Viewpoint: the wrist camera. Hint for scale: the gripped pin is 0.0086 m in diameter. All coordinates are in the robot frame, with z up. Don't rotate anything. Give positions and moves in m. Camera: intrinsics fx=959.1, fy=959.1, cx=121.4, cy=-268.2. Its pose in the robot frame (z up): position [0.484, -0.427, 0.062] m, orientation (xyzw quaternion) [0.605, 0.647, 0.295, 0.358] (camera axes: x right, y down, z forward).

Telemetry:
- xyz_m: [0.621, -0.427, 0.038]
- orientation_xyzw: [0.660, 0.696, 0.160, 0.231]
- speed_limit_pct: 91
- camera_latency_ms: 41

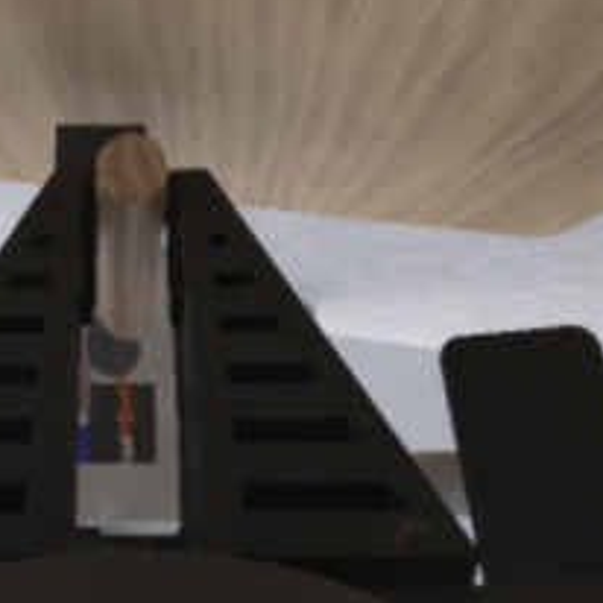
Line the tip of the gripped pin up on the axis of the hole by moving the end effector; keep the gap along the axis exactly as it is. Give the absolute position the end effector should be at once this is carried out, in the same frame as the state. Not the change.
[0.621, -0.430, 0.038]

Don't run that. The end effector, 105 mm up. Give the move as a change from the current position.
[0.000, 0.000, 0.105]
